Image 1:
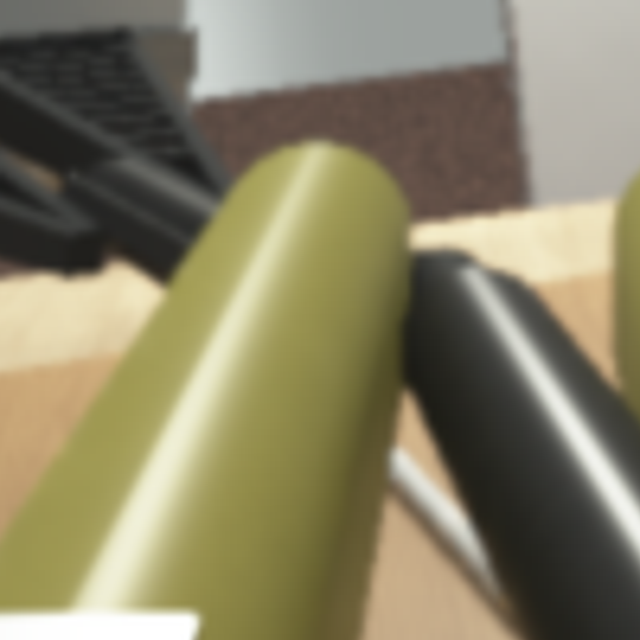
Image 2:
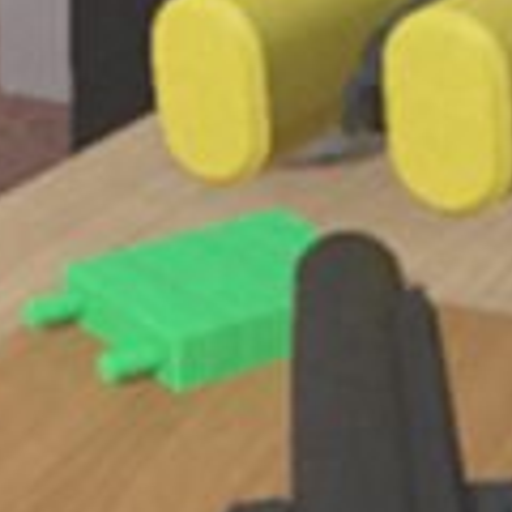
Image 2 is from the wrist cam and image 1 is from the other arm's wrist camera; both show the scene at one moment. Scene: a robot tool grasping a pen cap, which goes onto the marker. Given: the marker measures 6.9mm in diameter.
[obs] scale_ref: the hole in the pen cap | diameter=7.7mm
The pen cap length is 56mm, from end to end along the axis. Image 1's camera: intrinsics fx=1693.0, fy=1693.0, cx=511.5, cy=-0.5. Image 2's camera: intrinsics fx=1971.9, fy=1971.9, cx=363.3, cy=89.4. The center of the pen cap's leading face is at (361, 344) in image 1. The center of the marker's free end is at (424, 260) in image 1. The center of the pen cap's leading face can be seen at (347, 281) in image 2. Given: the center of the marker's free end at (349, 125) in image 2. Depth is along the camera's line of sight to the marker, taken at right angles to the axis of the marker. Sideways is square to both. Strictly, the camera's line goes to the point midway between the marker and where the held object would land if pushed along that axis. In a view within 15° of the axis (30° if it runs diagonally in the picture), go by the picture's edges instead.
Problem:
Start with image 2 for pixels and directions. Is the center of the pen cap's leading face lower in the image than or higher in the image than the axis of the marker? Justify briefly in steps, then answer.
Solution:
Leading end at (347, 281), marker at (349, 125)
Gap along the axis ≈ 11.9 mm
Pushed straight on, it lands at (388, 231)
Its miss has a component of 102.2 px toward the bottom of the picture
Scale that way ≈ 10.45 px/mm
Offset = 102.2 / 10.45 = 9.8 mm
So: Lower
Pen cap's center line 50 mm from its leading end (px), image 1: (135, 214)
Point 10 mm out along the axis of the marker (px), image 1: (401, 223)
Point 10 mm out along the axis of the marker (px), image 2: (312, 161)
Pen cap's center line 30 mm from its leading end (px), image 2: (358, 446)
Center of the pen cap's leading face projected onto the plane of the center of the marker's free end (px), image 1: (383, 399)
